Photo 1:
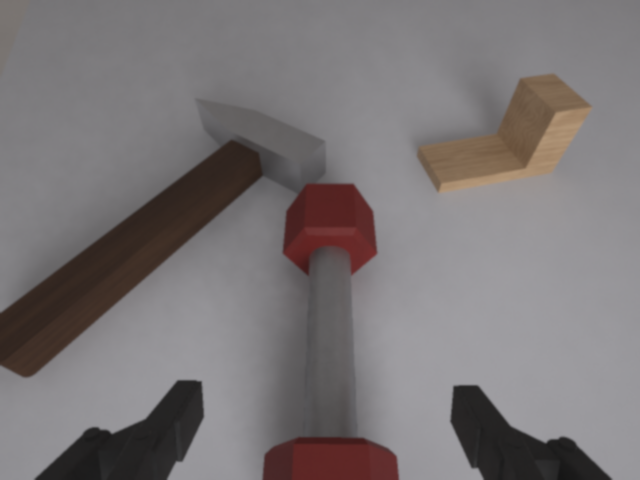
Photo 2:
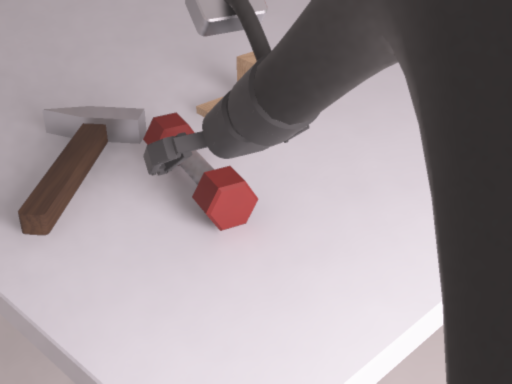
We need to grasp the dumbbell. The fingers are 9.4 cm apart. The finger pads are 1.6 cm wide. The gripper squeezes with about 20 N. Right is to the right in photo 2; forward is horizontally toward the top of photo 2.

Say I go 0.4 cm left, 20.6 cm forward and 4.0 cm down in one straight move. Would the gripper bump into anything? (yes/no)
yes
